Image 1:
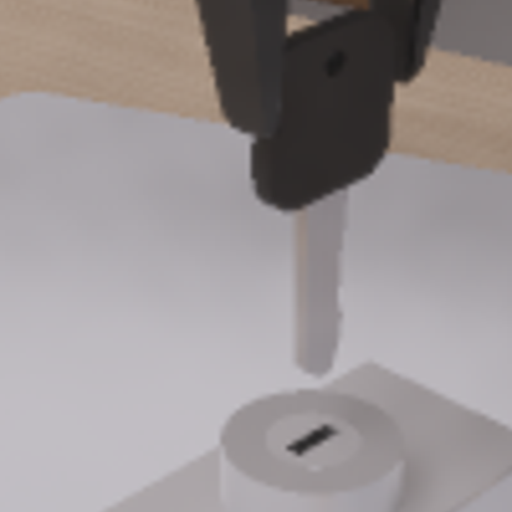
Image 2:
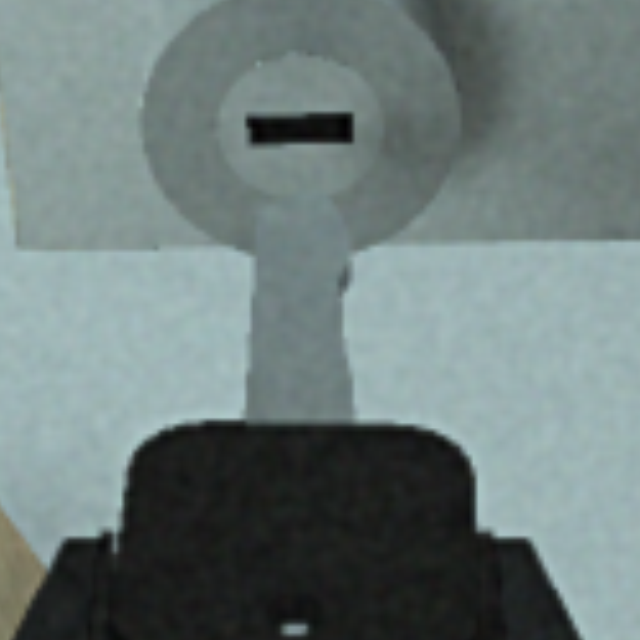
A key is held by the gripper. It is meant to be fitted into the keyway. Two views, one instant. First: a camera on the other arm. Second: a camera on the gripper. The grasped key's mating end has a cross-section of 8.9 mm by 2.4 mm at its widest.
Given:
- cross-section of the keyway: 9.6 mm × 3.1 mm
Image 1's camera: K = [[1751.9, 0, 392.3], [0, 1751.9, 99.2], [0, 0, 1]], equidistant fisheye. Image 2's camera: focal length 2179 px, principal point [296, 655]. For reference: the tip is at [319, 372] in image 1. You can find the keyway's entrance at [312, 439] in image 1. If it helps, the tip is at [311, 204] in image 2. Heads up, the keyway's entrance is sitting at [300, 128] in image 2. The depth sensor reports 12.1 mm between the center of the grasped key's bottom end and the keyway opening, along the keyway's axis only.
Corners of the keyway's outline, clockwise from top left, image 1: [284, 448], [325, 423], [340, 431], [299, 456]

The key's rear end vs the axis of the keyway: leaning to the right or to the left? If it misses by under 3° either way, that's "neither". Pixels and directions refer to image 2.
neither
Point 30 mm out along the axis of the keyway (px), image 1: [319, 272]
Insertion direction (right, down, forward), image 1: [-0.05, 0.92, 0.39]
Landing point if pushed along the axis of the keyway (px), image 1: [316, 437]
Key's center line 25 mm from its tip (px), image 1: [322, 229]

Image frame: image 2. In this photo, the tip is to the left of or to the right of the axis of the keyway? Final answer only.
Right
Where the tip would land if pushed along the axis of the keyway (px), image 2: [310, 128]

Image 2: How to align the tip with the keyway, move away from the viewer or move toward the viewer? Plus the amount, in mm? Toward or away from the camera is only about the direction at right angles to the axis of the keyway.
0.0 mm
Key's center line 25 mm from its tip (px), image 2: [304, 386]

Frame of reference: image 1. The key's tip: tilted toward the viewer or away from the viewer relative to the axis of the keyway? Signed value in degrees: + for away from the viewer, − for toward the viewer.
+1.2
